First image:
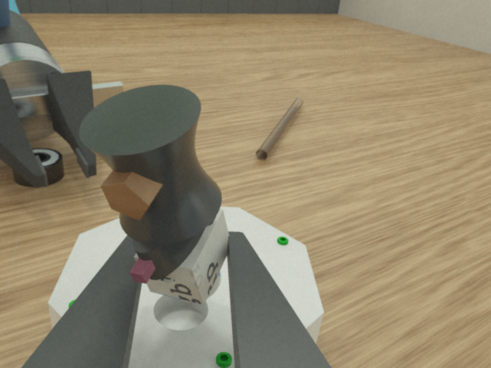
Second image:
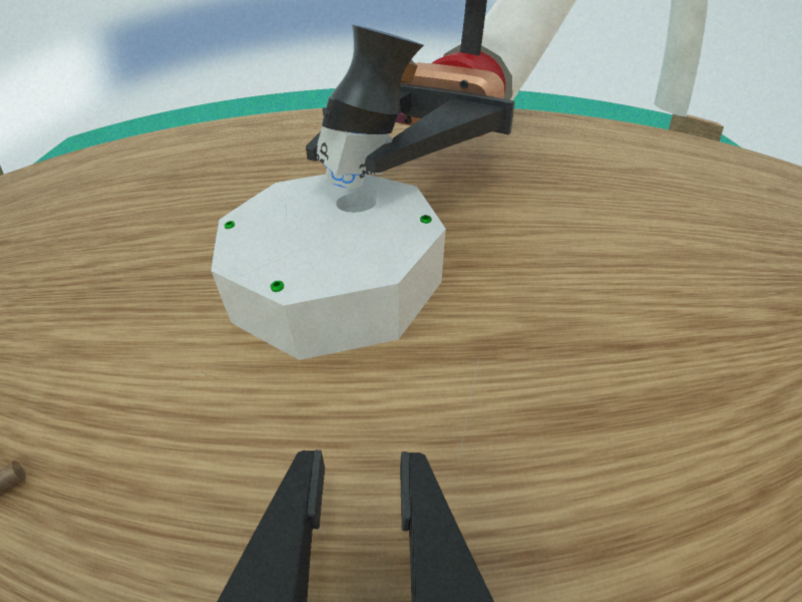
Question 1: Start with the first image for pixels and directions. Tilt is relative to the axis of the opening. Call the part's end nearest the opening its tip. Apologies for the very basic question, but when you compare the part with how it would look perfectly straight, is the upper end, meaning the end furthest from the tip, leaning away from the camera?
No
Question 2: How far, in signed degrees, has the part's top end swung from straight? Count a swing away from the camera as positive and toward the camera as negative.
-12°
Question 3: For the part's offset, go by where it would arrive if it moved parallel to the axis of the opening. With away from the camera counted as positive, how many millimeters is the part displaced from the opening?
1.6 mm
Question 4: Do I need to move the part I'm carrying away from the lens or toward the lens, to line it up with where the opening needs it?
I need to move it toward the lens.
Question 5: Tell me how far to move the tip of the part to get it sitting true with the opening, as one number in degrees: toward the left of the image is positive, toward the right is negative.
14°
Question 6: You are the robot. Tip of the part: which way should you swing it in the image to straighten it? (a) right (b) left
b
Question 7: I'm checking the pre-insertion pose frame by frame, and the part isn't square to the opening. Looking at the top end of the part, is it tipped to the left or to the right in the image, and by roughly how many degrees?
To the left, about 14°
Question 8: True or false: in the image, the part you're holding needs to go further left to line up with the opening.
True
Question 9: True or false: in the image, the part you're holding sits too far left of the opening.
False
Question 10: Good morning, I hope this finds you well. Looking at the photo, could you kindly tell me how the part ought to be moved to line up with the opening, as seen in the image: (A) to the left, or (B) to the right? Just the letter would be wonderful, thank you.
A
